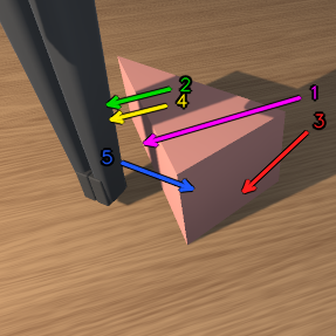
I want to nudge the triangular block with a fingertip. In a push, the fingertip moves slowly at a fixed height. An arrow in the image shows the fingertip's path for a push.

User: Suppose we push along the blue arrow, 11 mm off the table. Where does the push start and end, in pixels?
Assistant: From [122, 162] to [191, 188]

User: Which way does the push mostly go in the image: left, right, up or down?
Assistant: right

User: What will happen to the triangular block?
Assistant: It slides, and turns counterclockwise by about 20° (seen from above).
